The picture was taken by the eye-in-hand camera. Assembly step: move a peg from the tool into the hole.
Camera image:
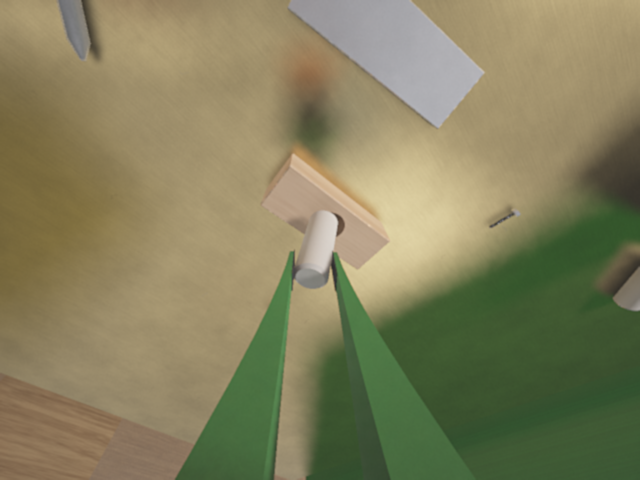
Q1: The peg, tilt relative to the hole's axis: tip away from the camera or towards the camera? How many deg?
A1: 5° towards
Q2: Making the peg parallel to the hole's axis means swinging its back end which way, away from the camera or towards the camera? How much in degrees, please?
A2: 5° towards
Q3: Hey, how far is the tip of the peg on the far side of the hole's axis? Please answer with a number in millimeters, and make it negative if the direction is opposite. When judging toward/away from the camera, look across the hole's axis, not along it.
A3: -9.1
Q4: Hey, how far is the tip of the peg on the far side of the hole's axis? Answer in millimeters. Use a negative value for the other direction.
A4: -9.1
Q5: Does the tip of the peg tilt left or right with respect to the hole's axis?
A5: Right
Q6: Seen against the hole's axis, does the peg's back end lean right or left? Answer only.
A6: Left
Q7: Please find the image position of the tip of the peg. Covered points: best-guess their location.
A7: (323, 220)
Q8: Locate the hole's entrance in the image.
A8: (330, 225)
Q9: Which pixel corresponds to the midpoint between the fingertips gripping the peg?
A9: (313, 258)
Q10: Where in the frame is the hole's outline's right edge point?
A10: (345, 224)
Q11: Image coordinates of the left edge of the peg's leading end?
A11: (312, 221)
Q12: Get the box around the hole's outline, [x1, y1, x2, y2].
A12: [315, 212, 344, 238]
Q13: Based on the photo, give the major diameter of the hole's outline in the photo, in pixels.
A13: 30
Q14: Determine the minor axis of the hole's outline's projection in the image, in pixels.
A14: 26
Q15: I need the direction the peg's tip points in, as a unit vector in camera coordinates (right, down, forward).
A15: [0.16, -0.61, 0.78]
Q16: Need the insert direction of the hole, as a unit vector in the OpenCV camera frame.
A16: [-0.01, -0.53, 0.85]
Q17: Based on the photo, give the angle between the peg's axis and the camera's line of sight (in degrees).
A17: 35
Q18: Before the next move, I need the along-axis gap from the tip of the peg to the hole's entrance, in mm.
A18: 7.8
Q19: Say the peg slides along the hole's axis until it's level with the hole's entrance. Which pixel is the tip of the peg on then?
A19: (323, 215)
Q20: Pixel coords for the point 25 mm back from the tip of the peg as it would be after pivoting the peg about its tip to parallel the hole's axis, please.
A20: (325, 240)
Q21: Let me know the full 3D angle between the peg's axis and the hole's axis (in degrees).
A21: 12
